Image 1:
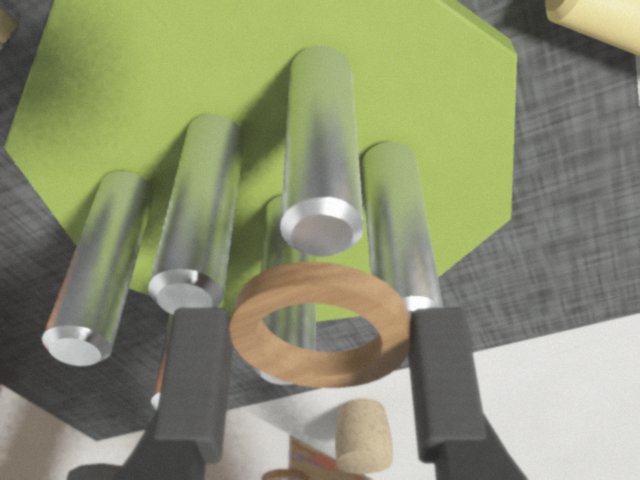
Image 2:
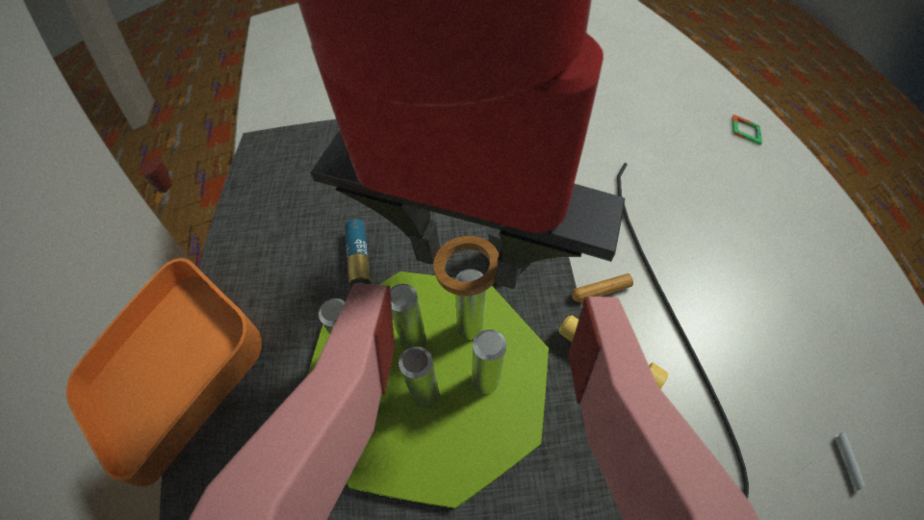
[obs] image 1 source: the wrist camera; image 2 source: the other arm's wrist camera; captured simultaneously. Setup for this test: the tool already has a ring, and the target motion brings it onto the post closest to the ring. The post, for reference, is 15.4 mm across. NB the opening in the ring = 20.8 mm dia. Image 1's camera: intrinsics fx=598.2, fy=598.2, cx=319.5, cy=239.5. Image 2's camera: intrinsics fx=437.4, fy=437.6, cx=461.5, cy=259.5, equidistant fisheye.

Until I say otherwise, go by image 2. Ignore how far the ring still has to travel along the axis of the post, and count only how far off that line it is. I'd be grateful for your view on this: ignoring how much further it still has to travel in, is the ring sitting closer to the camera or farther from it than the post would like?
closer
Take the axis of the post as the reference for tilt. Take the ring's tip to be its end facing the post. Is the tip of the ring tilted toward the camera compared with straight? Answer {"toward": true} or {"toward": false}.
{"toward": true}
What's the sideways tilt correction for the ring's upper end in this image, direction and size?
Right, 5°
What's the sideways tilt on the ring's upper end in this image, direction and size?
Left, 5°
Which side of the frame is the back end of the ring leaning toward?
Left
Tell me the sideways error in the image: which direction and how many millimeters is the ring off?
Left, 1.4 mm
